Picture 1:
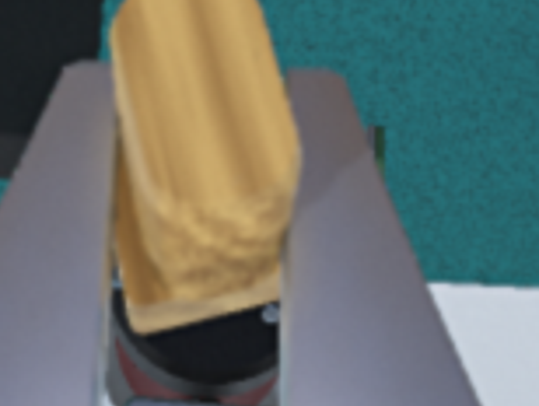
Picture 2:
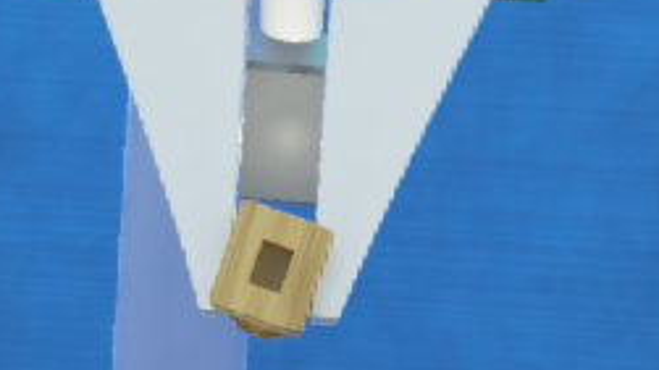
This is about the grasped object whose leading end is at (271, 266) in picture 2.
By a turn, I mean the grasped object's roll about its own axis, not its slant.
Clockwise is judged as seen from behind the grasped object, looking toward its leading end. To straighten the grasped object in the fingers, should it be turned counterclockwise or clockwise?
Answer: clockwise
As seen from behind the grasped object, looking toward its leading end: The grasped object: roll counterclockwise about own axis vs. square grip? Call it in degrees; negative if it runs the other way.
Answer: 15
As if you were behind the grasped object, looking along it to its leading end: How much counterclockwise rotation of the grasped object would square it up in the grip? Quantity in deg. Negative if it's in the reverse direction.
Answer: -15
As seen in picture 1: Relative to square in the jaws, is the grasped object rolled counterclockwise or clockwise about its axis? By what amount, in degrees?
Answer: 15° counterclockwise
